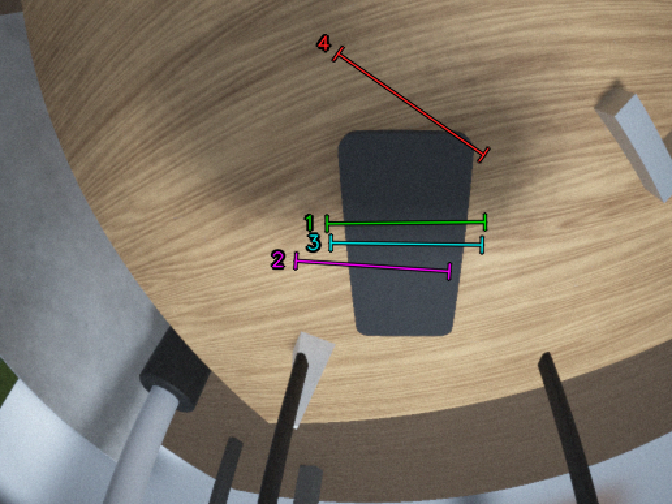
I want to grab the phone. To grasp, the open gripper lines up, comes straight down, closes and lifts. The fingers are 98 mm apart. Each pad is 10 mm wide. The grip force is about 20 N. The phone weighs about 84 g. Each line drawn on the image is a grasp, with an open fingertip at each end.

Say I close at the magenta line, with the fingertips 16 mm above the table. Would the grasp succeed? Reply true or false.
false
